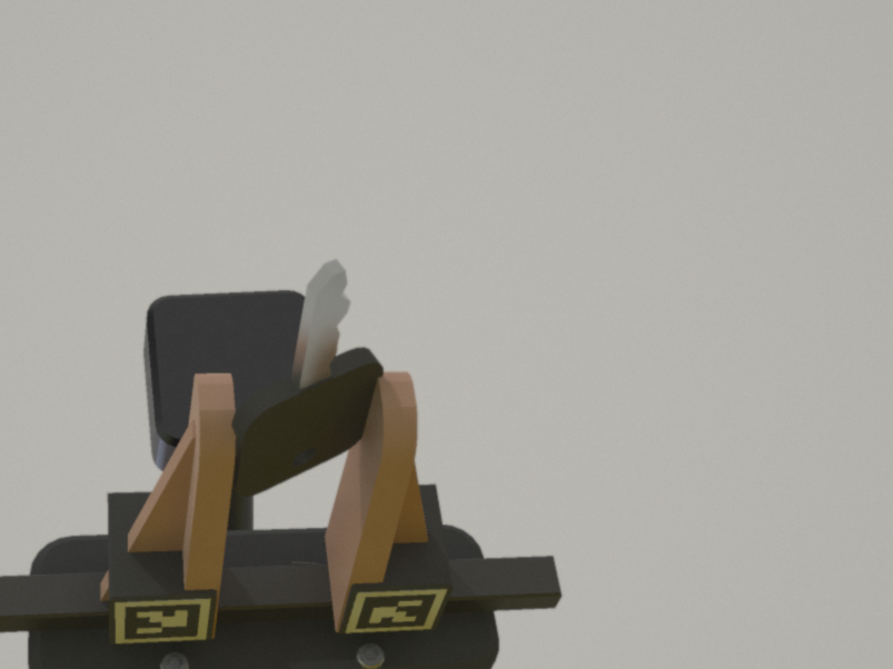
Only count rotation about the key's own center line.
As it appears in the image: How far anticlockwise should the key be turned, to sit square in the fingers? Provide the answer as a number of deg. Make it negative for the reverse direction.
-27
